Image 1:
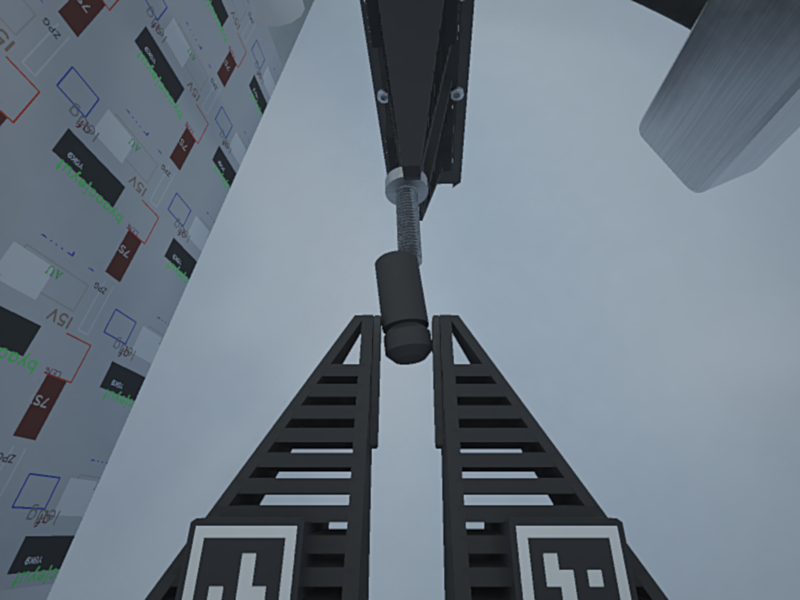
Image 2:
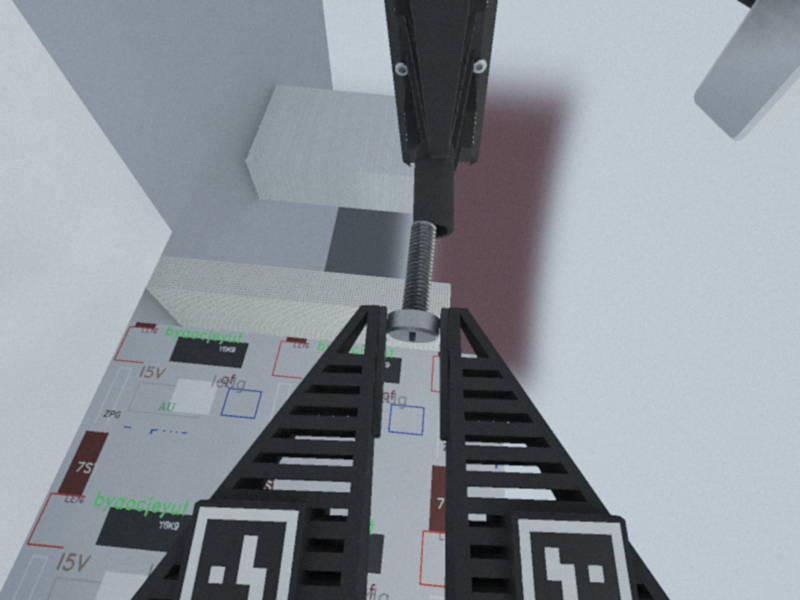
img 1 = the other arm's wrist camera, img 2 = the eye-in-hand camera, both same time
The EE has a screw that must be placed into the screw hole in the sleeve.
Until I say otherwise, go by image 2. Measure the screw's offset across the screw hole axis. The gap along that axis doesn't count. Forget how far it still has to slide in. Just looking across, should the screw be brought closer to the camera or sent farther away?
farther away
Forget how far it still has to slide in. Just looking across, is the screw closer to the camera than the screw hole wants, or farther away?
closer
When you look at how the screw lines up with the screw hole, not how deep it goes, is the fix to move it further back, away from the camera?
Yes
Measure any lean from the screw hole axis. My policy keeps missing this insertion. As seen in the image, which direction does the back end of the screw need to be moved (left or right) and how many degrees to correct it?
Right, 4.2 degrees
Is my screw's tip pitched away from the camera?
Yes.
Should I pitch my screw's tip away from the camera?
No.
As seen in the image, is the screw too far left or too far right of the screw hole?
Too far left
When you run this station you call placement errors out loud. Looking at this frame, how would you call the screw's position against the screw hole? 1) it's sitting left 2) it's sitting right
1
